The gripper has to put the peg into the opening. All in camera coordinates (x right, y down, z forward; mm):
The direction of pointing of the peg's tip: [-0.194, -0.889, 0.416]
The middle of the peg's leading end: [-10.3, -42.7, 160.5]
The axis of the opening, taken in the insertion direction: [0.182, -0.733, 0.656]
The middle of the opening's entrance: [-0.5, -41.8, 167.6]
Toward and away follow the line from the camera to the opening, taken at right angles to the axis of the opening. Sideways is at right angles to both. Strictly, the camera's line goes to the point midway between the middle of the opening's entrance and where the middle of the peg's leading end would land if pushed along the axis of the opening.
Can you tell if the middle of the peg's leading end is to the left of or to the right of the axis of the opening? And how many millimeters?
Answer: Left, 10.3 mm
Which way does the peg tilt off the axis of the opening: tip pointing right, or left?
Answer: Left
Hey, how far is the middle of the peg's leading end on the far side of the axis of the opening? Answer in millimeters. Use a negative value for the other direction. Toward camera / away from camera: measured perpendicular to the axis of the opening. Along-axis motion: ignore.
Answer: -2.9
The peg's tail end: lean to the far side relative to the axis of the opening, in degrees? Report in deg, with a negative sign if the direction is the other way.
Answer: 10
